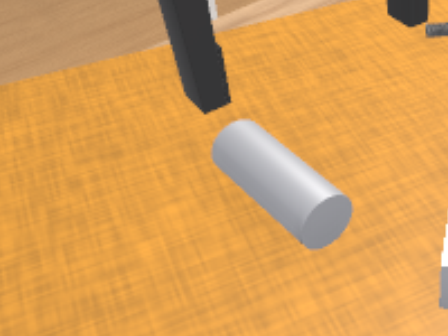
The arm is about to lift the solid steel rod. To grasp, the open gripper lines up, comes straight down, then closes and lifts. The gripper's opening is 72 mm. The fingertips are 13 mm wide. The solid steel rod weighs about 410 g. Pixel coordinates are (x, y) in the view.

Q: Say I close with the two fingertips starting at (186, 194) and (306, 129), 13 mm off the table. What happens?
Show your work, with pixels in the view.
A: Way in: clear.
The fingers overlap it by 17 mm from their tips.
Width at the pads: 29 mm
Once gripped, the pads press on it head-on.
Weight: about 410 g
Center of mass: (279, 181), 26 mm horizontally from the middle of where it's gripped
The pads can hold that.
Answer: It's held firmly, and lifts cleanly.
